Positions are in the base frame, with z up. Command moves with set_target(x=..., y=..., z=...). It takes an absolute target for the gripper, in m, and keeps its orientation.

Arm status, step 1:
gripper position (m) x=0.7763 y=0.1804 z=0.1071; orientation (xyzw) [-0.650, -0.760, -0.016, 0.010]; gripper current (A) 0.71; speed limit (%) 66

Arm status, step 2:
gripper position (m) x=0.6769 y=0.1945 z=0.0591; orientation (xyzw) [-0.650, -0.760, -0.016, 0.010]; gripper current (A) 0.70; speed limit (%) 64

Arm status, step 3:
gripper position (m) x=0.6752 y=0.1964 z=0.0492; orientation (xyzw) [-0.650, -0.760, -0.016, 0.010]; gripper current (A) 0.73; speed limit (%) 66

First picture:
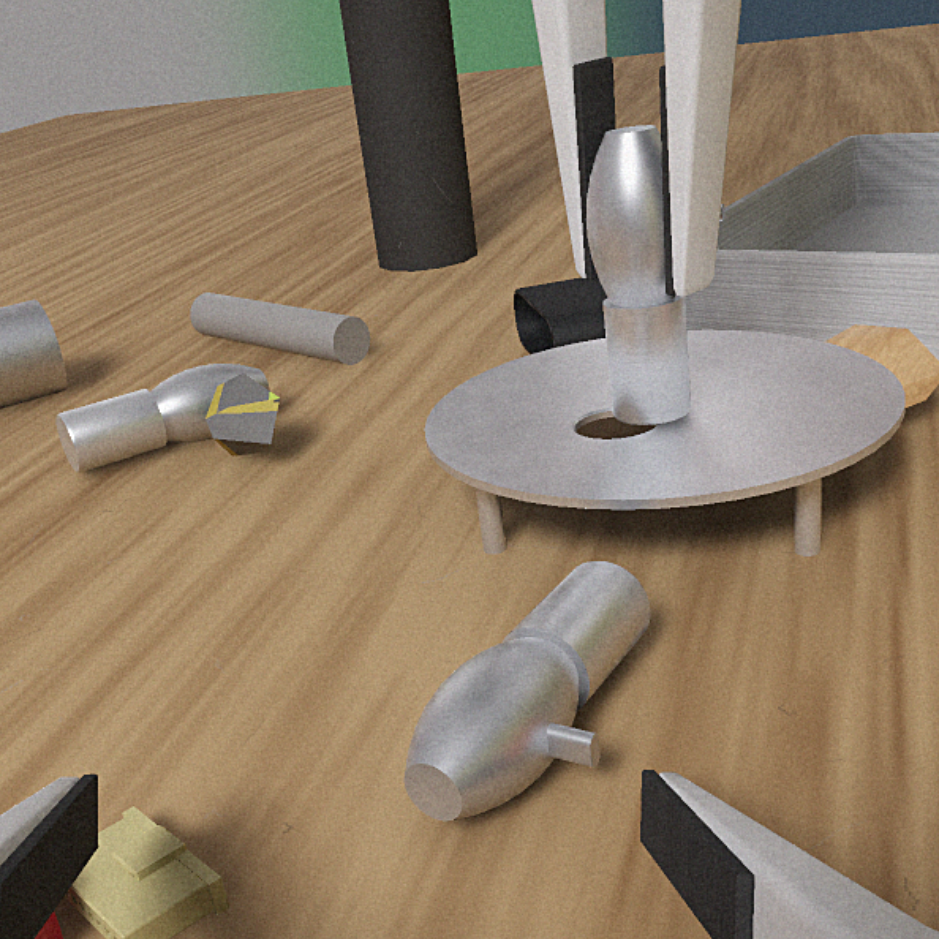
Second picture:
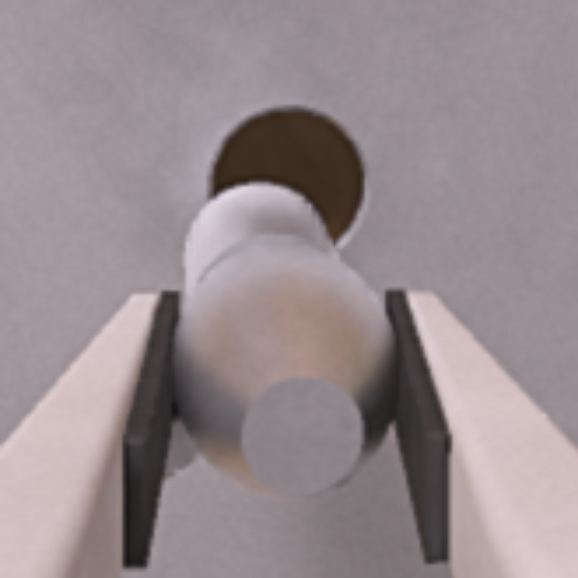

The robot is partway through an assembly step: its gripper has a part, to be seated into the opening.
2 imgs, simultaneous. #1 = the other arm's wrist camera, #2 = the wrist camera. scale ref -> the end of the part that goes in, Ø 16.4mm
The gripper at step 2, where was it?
x=0.6769 y=0.1945 z=0.0591
